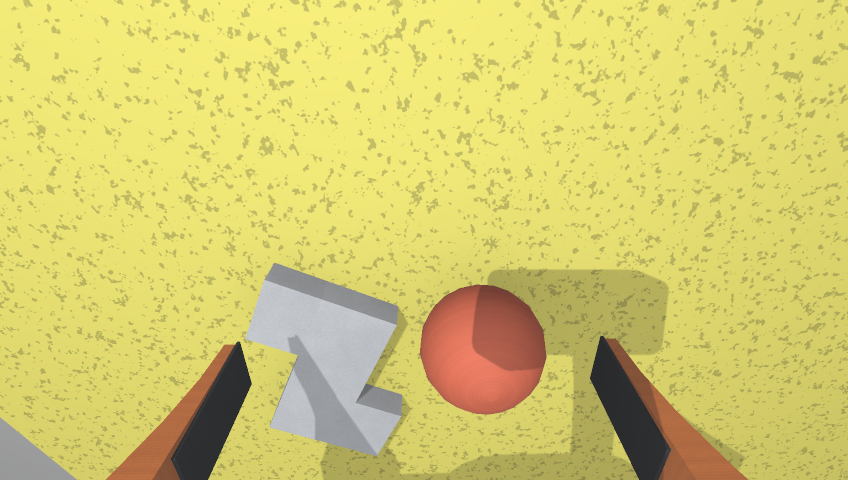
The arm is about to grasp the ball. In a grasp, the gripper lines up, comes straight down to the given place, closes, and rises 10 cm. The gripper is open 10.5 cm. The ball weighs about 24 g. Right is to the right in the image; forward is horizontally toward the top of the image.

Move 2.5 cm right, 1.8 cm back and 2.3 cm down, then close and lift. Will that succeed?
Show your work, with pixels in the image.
Open fingertips: [346, 353] and [628, 349]
Their height above the table: 1.4 cm
Way in: clear.
The fingers overlap it by 2.9 cm from their tips.
Width at the pads: 4.2 cm
Once gripped, the pads press on it head-on.
Weight: about 24 g
Center of mass: [481, 346], 0.9 cm horizontally from the middle of where it's gripped
The pads can hold that.
Answer: Yes.

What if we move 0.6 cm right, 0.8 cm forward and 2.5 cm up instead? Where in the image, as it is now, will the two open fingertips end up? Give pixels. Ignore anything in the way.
[228, 413] and [666, 405]

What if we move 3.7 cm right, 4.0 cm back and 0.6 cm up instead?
[375, 466] and [688, 460]

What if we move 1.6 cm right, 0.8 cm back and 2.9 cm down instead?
[322, 320] and [602, 316]

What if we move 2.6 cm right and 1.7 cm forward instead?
[325, 318] and [695, 312]

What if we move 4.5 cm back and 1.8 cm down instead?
[285, 415] and [554, 411]

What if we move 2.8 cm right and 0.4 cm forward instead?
[338, 351] and [690, 345]
